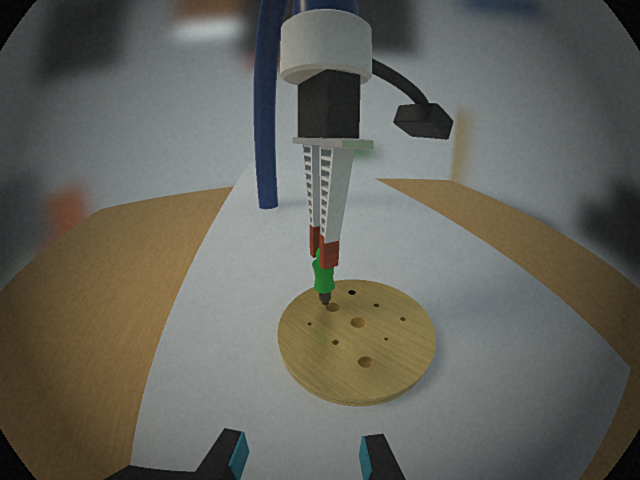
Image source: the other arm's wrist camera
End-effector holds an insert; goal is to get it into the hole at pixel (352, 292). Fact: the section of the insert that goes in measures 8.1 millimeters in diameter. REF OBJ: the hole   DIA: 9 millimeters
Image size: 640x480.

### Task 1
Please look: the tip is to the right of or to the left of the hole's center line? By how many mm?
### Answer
29.4 mm left
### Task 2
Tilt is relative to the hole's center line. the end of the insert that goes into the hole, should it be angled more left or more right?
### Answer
left
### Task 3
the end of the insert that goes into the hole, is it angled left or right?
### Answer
right
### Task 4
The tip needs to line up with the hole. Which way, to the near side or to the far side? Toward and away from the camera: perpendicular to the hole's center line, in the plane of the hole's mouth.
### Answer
far side
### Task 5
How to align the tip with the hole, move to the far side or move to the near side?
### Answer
far side
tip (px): x=325, y=302
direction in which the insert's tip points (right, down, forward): [0.05, 0.87, 0.50]
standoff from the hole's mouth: 4.8 mm
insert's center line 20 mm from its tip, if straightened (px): x=325, y=288
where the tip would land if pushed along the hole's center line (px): x=325, y=306
